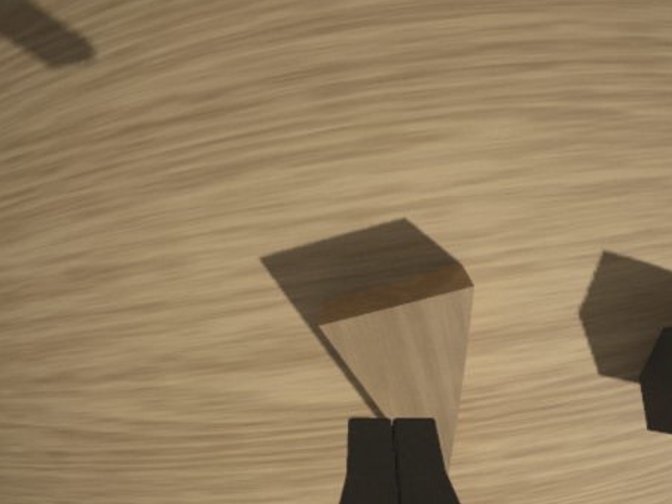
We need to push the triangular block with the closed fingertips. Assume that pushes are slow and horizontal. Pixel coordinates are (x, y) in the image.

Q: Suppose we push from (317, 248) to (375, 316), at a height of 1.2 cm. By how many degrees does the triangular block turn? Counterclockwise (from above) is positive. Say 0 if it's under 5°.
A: 0
